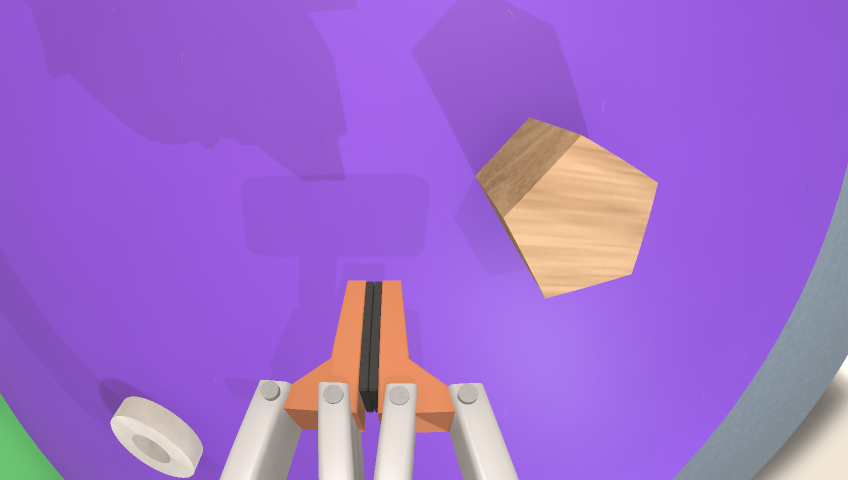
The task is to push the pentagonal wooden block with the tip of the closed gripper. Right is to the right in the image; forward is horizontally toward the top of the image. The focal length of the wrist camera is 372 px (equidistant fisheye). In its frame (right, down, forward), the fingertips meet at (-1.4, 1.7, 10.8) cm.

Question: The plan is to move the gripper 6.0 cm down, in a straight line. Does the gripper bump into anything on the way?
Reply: Yes

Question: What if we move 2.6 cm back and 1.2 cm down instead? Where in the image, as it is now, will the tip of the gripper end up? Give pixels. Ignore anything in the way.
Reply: (383, 340)

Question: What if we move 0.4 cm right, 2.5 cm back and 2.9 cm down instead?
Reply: (396, 311)

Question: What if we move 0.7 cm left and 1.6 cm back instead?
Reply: (359, 339)

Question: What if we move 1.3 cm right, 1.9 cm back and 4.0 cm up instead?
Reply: (424, 448)

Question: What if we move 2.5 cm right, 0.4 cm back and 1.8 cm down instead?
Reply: (452, 277)

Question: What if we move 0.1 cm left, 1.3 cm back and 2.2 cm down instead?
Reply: (380, 295)
